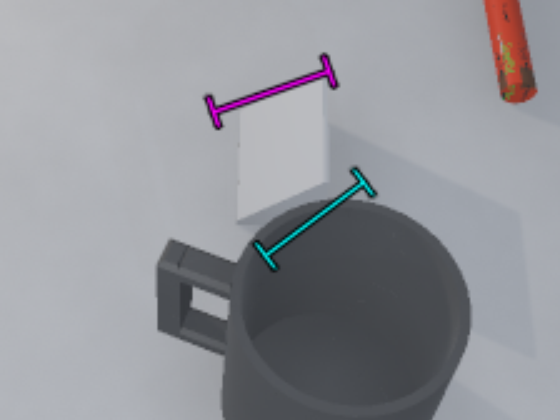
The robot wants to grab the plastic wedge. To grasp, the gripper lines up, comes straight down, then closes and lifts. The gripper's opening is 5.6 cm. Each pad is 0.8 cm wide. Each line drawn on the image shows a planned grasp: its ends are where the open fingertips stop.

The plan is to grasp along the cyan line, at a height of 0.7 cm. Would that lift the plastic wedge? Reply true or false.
false
